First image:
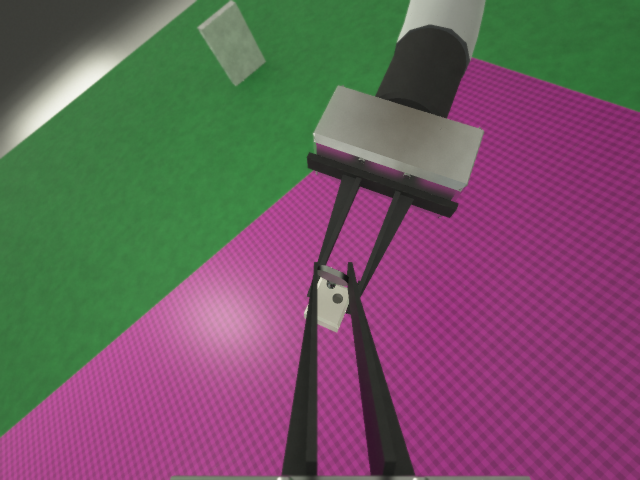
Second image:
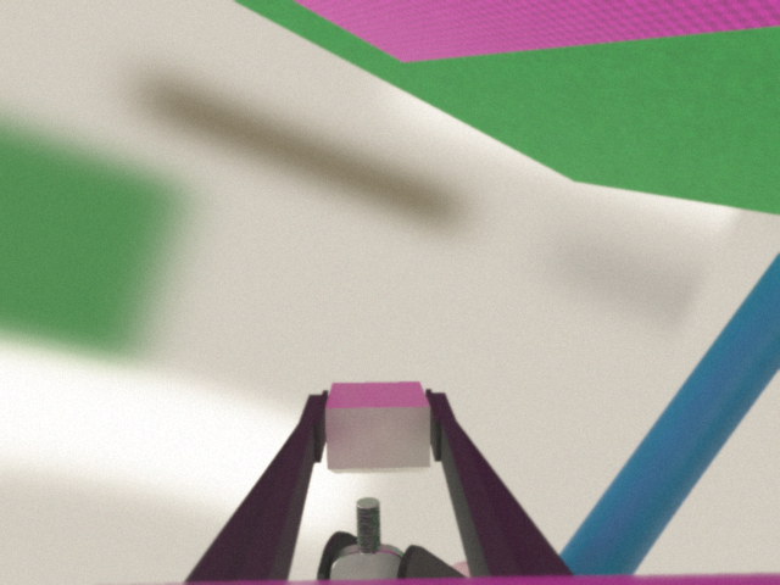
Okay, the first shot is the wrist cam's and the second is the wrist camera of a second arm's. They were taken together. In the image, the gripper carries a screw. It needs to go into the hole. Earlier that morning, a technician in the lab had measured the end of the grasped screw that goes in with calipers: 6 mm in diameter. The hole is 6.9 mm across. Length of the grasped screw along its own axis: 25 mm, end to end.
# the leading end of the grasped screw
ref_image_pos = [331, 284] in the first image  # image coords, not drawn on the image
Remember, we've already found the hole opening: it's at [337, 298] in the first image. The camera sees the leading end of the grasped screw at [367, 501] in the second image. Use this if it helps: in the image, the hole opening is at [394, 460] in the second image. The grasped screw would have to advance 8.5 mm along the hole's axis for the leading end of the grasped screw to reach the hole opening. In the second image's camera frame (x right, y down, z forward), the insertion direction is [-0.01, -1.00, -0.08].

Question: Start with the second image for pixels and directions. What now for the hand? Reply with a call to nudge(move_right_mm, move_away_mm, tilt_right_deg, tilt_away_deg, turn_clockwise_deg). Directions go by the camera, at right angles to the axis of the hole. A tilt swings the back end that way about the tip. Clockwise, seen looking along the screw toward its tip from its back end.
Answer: nudge(6.7, 4.4, -1, -1, 0)

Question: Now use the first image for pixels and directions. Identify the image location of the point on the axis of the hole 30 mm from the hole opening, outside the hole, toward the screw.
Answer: [341, 284]

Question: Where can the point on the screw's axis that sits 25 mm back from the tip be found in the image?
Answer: [333, 271]

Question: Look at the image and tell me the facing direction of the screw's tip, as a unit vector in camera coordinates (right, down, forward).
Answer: [-0.02, 0.38, 0.93]

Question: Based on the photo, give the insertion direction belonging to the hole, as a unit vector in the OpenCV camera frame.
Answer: [-0.01, 0.40, 0.92]

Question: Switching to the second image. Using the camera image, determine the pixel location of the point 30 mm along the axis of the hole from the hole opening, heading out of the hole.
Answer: [396, 577]

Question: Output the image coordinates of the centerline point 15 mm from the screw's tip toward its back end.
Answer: [369, 561]

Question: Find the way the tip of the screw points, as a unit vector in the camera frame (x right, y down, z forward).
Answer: [-0.03, -1.00, -0.09]

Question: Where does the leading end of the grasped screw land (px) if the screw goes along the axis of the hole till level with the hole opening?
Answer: [367, 467]

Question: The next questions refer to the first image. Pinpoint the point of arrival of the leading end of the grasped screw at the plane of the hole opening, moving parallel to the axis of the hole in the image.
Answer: [330, 288]

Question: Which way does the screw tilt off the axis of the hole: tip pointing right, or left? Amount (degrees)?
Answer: left, 0.7°

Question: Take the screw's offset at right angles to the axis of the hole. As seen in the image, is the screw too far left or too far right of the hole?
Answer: Too far left

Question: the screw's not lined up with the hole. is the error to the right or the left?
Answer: to the left
